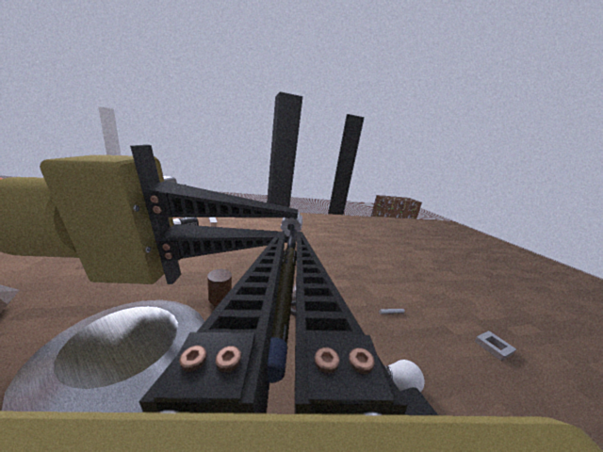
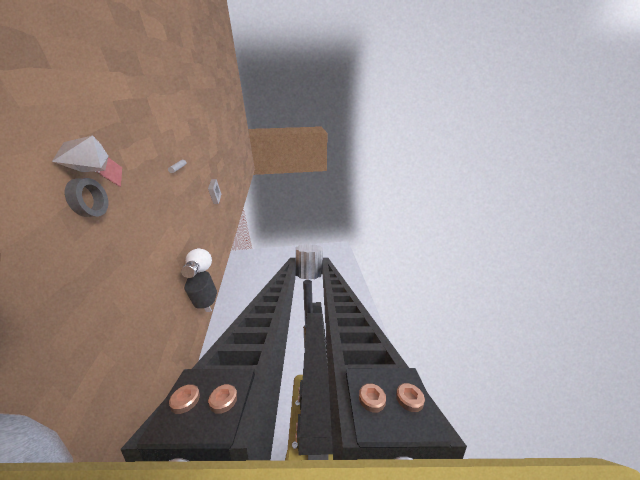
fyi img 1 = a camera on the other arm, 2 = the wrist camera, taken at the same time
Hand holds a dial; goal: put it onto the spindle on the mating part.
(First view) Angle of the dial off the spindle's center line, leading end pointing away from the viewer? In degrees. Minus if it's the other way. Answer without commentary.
+2.7
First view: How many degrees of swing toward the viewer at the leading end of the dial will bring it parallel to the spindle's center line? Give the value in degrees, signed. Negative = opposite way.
+2.7
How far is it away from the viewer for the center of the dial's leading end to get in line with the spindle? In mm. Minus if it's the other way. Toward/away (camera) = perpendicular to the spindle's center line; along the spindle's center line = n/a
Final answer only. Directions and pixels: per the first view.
+1
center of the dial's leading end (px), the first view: (291, 227)
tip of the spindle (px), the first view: (293, 232)
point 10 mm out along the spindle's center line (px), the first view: (294, 227)
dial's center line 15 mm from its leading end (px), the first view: (292, 220)
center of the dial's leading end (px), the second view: (308, 274)
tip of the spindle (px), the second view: (307, 281)
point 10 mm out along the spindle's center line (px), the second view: (306, 267)
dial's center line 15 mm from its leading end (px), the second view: (309, 251)
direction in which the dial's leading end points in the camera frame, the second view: [-0.02, 0.96, 0.29]
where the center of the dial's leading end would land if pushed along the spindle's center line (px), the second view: (309, 283)
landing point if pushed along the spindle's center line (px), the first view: (290, 230)
